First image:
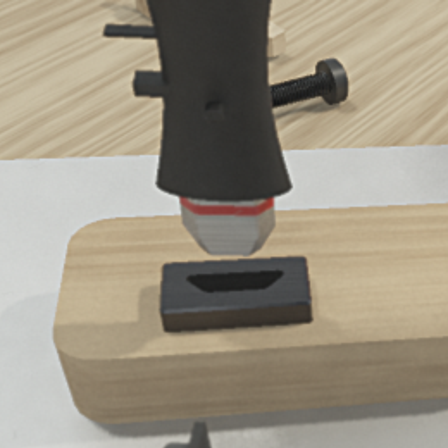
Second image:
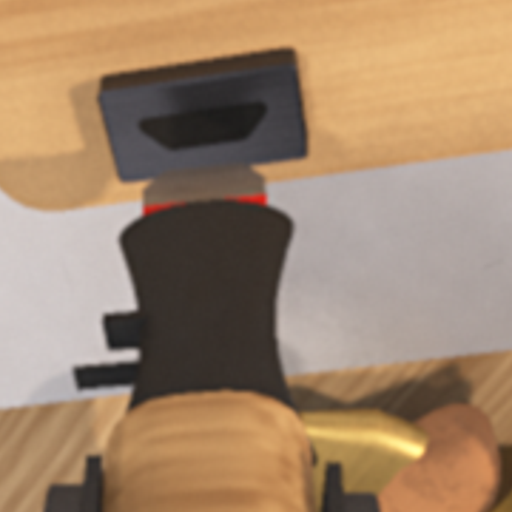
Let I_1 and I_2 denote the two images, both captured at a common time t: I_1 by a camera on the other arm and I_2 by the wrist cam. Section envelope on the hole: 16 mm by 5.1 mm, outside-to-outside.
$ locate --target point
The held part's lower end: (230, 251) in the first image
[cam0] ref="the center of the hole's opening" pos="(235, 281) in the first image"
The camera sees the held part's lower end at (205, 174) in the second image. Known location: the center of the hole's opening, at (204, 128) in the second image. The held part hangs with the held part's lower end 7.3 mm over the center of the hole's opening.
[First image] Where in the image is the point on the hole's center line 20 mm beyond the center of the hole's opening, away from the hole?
(221, 174)
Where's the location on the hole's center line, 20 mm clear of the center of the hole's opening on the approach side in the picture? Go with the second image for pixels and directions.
(199, 225)
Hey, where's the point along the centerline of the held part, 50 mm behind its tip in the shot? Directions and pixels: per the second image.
(210, 480)
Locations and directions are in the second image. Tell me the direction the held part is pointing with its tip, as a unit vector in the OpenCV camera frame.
[-0.01, -0.71, 0.70]
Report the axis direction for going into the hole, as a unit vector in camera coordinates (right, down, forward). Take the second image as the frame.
[0.03, -0.71, 0.70]
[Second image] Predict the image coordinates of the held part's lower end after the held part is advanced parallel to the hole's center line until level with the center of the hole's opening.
(206, 140)
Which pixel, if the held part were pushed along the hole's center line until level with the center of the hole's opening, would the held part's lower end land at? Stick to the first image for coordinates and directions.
(235, 288)
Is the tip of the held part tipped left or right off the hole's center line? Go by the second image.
Left
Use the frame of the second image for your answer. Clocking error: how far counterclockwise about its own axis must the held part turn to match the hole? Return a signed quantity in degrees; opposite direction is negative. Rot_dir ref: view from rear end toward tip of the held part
4
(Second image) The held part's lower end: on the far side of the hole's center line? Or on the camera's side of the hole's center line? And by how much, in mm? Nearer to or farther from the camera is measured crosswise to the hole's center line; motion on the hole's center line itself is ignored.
Far side, 1.8 mm
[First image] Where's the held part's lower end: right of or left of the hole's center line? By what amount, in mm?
Left, 0.2 mm
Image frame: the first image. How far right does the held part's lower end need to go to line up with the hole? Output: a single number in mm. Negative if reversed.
0.2
